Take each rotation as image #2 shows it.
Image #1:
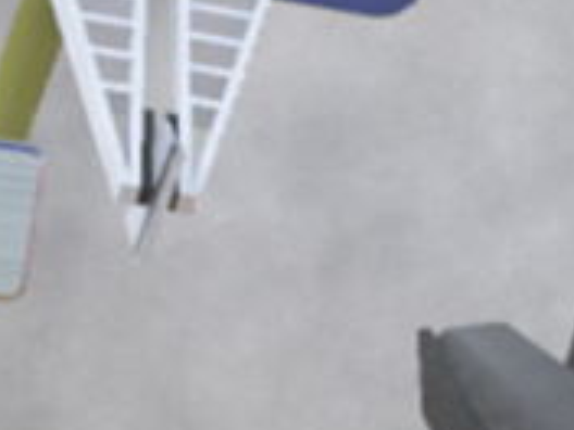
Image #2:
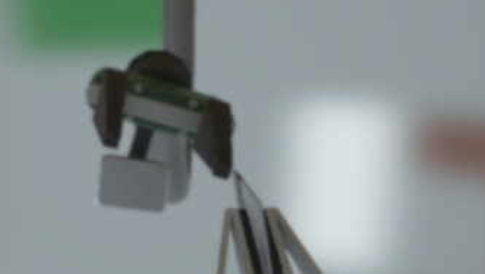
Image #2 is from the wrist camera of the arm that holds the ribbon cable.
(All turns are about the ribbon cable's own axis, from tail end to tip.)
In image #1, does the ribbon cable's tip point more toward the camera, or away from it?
toward

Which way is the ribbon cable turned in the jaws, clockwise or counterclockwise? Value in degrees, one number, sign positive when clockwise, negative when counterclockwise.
-9

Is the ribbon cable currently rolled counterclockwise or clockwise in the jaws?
counterclockwise
